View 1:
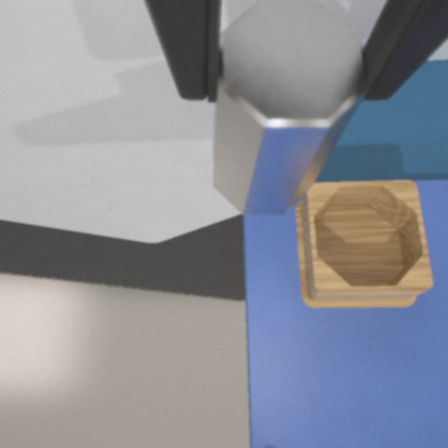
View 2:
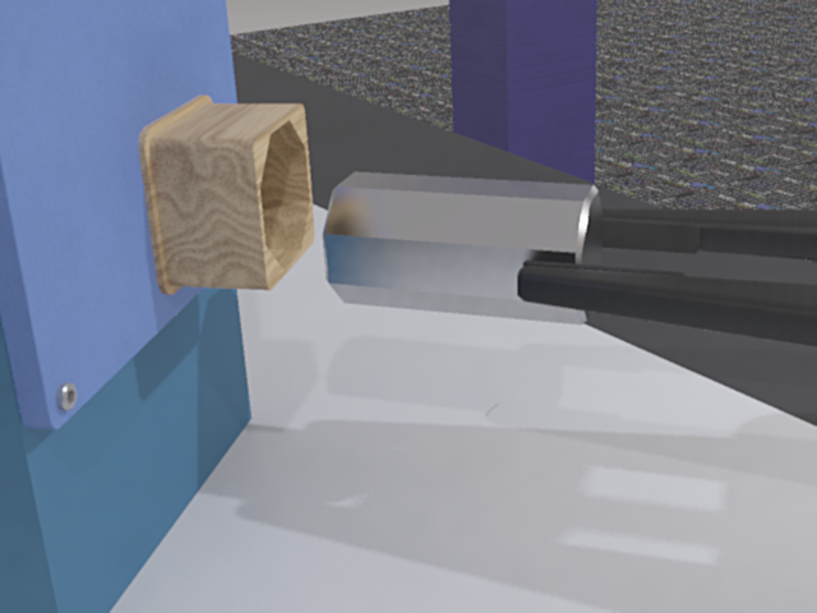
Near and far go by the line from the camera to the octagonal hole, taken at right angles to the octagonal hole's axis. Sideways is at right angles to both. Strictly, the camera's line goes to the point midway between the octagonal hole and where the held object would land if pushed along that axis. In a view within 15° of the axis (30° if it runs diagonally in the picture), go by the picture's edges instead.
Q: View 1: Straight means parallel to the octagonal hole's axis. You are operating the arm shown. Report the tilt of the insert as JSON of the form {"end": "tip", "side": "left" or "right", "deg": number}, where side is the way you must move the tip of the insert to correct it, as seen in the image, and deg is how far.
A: {"end": "tip", "side": "right", "deg": 5}
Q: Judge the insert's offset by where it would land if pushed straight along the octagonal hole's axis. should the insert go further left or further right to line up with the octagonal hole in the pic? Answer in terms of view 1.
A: further right
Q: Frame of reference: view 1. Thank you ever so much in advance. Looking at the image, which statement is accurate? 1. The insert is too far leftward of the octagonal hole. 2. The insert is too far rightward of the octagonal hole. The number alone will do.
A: 1
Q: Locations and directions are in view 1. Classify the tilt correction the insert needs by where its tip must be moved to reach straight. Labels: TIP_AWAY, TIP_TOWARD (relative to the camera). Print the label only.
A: TIP_AWAY
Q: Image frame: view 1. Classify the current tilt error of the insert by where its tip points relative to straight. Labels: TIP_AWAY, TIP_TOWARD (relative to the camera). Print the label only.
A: TIP_TOWARD
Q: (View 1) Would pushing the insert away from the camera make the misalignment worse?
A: Yes
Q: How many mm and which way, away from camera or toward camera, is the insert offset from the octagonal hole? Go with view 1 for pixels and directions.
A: 7.9 mm away from the camera.
